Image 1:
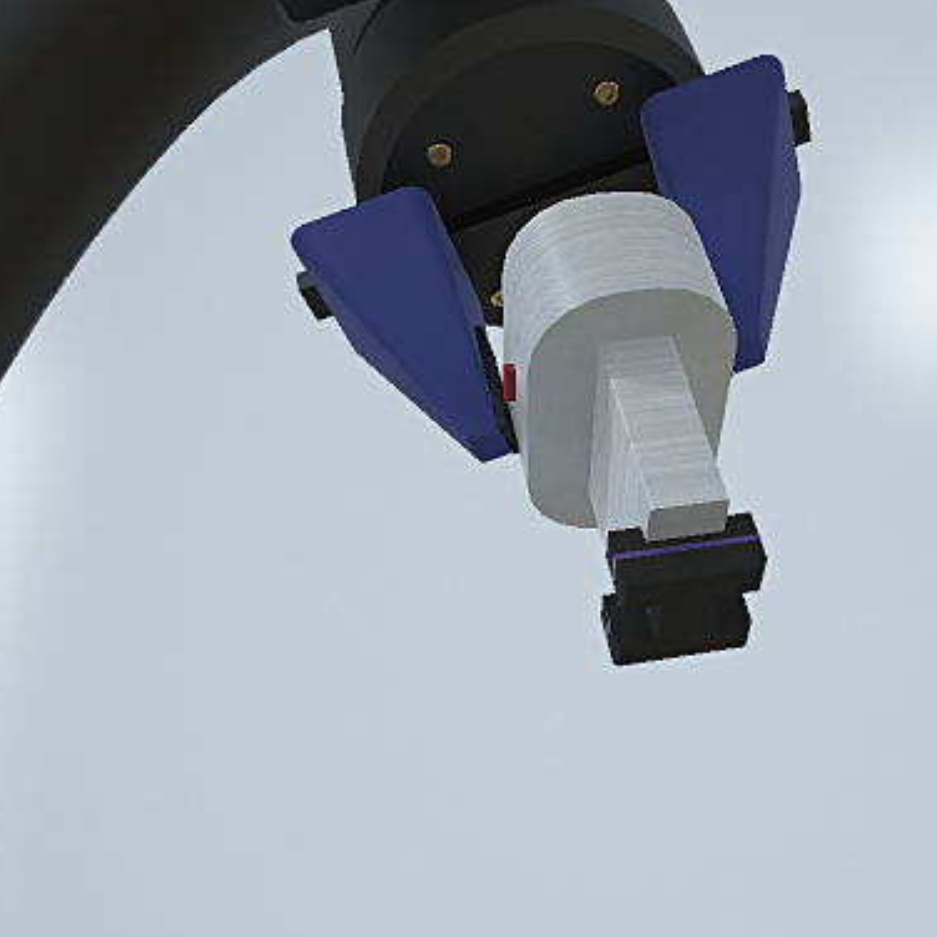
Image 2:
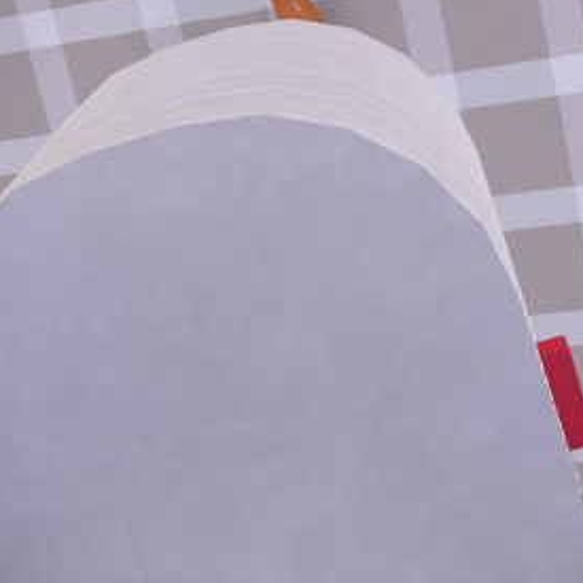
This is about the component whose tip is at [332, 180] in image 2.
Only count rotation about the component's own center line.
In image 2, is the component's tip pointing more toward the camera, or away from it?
Away
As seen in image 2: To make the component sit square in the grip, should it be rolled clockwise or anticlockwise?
Clockwise
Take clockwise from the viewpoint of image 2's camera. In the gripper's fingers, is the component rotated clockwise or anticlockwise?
Anticlockwise
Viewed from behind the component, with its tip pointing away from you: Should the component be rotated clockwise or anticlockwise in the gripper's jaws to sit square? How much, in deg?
17.7 degrees clockwise
